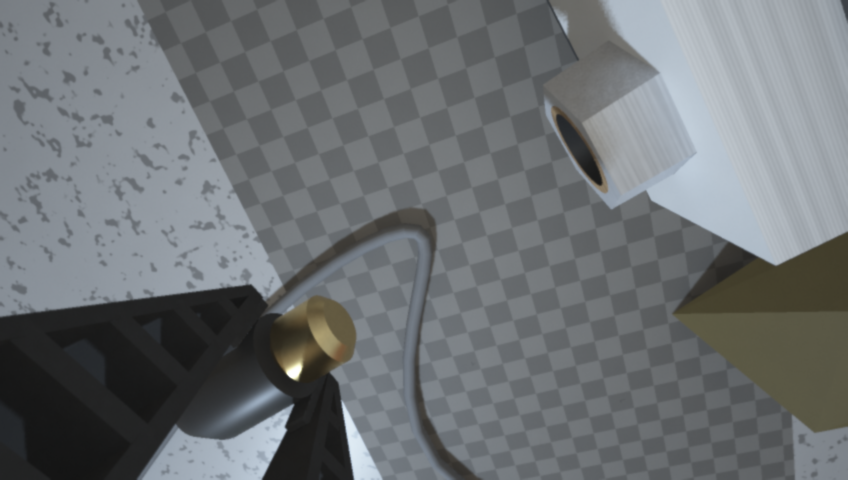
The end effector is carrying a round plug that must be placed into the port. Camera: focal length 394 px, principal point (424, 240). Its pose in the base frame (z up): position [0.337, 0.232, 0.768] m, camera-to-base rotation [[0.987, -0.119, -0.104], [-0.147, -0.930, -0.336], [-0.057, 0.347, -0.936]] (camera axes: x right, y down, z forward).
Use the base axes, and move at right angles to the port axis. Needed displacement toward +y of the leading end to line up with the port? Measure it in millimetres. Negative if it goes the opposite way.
2.1
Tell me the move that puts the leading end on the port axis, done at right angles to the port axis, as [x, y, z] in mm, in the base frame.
[-1.0, 2.1, -7.8]
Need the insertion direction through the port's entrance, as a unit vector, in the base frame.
[0.90, 0.44, 0.00]
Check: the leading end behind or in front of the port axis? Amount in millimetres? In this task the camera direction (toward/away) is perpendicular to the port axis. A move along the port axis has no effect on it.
6.7 mm in front
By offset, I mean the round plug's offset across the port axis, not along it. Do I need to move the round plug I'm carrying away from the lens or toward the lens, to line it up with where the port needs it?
I need to move it away from the lens.
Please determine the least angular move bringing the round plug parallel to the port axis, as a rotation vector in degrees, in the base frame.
[1, -3, 1]
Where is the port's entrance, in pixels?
(578, 150)
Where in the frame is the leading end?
(340, 322)
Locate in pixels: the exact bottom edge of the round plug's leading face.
(353, 344)
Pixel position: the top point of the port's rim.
(556, 114)
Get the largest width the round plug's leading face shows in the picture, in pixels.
52
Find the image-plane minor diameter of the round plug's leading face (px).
24
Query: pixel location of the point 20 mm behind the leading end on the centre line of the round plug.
(267, 366)
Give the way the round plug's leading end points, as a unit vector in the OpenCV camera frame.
[0.84, -0.52, -0.18]
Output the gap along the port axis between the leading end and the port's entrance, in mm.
58.1
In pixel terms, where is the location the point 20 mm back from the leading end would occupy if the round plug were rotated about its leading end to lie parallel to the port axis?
(270, 364)
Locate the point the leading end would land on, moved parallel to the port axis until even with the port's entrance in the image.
(598, 167)
